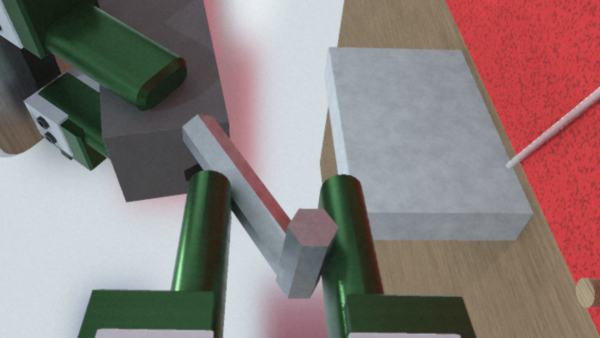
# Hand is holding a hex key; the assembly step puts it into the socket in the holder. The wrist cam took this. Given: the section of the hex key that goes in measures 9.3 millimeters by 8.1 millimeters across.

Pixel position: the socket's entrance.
(200, 173)

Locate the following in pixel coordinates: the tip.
(196, 126)

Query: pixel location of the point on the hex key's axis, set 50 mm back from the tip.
(312, 287)

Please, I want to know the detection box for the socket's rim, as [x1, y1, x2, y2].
[184, 163, 216, 183]

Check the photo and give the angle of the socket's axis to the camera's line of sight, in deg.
54°

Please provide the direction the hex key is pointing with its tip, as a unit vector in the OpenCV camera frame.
[-0.54, -0.72, 0.44]

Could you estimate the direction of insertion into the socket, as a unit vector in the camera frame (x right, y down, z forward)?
[-0.21, -0.84, 0.50]

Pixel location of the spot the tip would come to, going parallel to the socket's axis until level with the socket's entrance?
(194, 116)

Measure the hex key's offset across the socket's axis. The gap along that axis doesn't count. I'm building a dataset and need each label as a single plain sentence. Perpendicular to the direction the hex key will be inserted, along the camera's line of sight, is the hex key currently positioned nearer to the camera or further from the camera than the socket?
It is positioned nearer to the camera.

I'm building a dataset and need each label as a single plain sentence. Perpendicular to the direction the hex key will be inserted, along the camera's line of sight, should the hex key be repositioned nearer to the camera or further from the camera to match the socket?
It should be repositioned further from the camera.

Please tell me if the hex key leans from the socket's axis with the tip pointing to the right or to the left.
left

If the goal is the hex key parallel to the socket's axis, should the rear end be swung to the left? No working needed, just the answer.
yes

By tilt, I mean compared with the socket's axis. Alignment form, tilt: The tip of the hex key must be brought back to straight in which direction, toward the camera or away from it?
The tip must be brought back 2° toward the camera.

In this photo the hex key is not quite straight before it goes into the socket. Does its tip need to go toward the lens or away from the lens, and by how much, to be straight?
Toward the lens, 2°
